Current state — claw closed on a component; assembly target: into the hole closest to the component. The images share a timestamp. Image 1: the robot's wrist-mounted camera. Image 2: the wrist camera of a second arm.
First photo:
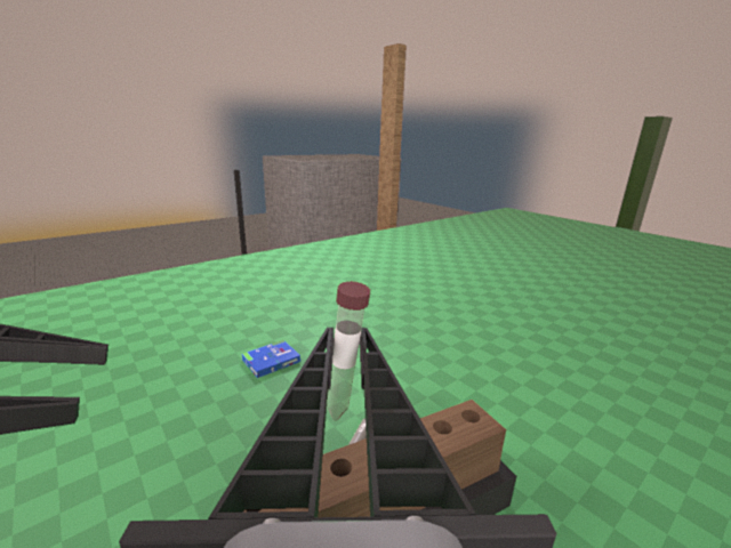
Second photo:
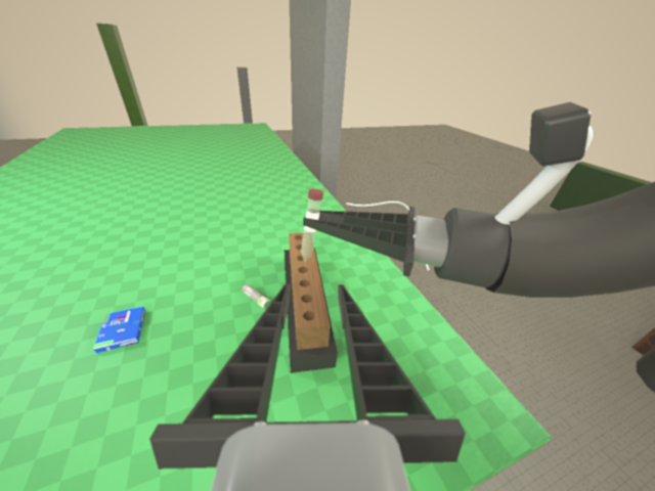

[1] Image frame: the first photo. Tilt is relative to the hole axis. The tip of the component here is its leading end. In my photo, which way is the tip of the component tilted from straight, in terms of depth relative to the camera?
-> Away from the camera
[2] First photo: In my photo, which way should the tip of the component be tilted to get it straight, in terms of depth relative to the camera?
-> Toward the camera
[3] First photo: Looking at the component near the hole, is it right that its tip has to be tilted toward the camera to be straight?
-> Yes
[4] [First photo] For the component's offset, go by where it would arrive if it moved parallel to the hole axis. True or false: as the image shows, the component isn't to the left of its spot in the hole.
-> False
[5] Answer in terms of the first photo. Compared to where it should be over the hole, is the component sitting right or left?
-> left
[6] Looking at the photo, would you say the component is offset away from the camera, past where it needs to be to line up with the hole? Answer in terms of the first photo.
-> No
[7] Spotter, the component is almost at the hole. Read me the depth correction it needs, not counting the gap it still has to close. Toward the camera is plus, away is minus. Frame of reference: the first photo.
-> -2 mm
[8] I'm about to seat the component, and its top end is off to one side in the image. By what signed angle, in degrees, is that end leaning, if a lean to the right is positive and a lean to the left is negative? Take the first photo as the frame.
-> 6°
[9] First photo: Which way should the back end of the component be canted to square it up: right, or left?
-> It should be canted left.
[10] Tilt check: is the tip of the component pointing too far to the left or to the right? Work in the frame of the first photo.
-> left
